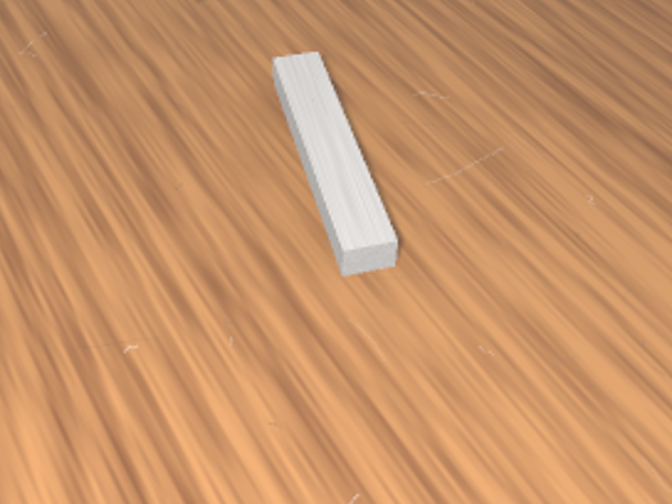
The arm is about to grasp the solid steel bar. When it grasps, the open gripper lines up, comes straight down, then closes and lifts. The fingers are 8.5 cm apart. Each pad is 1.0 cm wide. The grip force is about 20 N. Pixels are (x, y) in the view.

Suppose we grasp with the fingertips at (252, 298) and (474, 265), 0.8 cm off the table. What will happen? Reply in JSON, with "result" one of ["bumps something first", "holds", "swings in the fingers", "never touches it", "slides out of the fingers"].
{"result": "never touches it"}
